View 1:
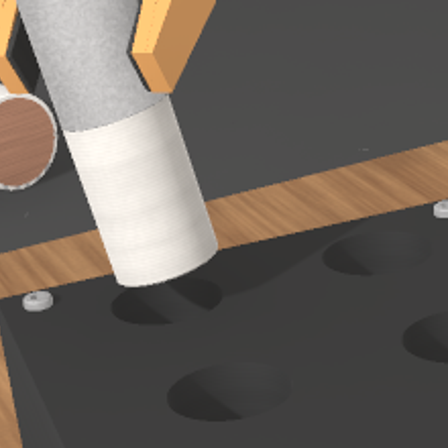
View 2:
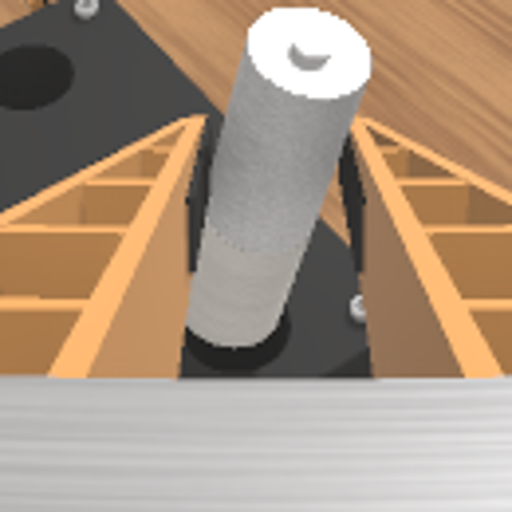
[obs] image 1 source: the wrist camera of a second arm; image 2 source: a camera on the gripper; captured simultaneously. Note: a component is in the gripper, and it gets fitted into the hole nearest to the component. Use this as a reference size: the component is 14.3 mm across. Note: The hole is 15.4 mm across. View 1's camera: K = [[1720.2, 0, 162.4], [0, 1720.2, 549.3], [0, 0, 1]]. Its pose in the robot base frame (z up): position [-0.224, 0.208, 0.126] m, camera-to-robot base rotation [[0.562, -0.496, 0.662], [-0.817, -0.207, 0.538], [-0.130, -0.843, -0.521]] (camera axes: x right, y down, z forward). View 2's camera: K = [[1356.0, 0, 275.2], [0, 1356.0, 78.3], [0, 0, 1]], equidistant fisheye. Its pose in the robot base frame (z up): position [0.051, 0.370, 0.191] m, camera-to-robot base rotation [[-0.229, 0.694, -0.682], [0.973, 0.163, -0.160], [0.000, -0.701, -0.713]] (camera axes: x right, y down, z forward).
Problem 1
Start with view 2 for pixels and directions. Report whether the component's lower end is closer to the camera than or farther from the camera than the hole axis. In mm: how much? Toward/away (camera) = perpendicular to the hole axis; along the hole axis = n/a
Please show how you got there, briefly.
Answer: View 2: lower end at (228, 305), hole at (236, 326)
View 1: lower end at (168, 265), hole at (166, 300)
Let g be the gap along the axis, d the offset away from view 2's camera, and s the offset to the right in view 2
s ≈ -1.0 mm
In view 2 it looks 3.0 mm out along the axis: 0.56 g + 0.83 d = 3.0
In view 1 it looks 4.6 mm out along the axis: 0.92 g - 0.37 d + 0.14 s = 4.6
Solving: g = 5.2 mm, d = 0.1 mm
Final answer: 0.1 mm farther
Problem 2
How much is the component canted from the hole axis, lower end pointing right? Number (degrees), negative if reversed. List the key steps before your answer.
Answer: Lower end at (228, 305)
50 mm back along its center line: (310, 49)
If it were straight, that would be at (216, 42)
The difference has a component of 94.0 px right
At about 9.09 px/mm, that's 94.0 / 9.09 = 10.3 mm
Its back end leans asin(10.3 / 50) = 12° that way, so its lower end points left
Final answer: -12
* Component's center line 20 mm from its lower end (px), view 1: (118, 122)
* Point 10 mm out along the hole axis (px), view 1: (157, 231)
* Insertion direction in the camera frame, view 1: [0.13, 0.84, 0.52]
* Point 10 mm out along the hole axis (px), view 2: (234, 285)
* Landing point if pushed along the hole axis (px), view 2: (229, 326)
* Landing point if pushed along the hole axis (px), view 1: (173, 300)
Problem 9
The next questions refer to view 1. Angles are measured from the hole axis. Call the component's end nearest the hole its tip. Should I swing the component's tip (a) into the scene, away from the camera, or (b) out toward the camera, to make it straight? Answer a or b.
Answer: a
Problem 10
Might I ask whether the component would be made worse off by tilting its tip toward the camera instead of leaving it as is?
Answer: Yes
